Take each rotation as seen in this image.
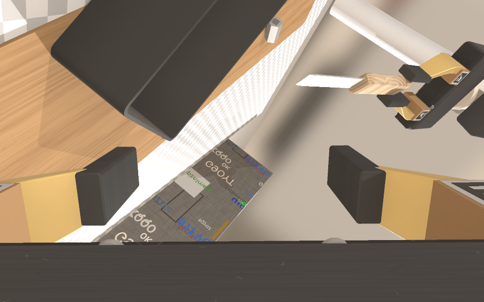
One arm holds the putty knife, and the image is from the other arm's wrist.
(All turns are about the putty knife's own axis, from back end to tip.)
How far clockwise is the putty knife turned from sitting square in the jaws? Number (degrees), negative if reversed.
24
